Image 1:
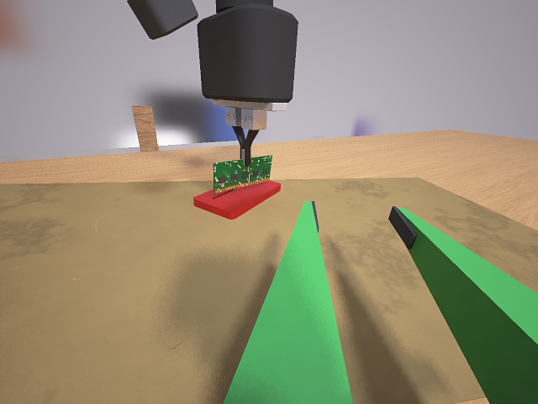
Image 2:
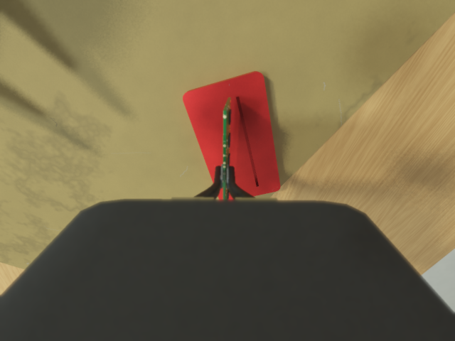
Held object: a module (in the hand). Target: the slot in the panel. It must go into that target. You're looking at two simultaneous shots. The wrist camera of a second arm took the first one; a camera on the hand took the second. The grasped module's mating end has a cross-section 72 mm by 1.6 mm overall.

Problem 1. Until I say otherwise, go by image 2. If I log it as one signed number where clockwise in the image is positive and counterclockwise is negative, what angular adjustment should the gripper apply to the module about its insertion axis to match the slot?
-15.8°

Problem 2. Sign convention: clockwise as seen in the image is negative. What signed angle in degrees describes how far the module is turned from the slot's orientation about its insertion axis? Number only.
-15.8

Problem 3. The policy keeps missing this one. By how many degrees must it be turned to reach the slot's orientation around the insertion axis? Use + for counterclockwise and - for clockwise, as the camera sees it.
15.8°

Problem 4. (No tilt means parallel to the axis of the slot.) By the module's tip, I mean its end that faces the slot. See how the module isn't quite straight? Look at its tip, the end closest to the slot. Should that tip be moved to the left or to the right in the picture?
Left

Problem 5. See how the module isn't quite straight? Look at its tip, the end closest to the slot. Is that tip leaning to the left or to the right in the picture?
Right

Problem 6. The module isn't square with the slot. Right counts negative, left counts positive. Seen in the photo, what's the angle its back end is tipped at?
5.4°

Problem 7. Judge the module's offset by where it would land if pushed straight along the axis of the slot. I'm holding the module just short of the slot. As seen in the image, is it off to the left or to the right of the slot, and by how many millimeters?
To the left, 14.7 mm

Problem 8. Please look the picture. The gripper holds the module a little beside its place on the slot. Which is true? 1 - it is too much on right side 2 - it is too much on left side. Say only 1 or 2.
2

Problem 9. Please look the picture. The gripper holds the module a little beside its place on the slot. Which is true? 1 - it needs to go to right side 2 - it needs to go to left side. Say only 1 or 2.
1

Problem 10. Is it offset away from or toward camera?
Toward

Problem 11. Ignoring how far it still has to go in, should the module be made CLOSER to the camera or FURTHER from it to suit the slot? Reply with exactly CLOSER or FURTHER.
FURTHER
